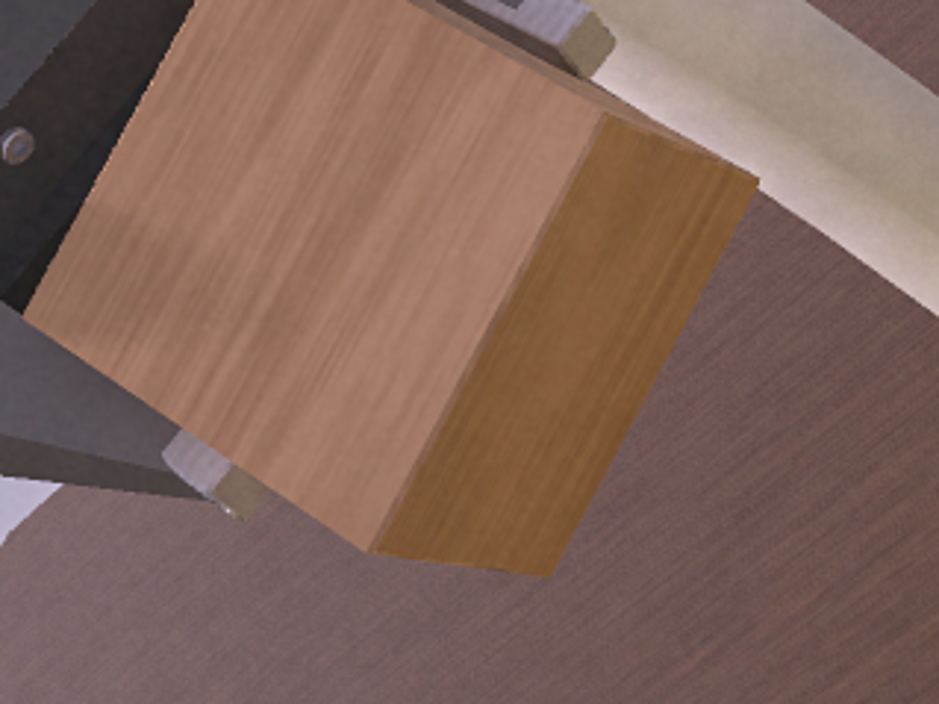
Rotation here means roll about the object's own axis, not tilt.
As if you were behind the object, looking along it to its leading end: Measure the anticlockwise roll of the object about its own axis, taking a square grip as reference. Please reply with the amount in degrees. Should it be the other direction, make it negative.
-17.3
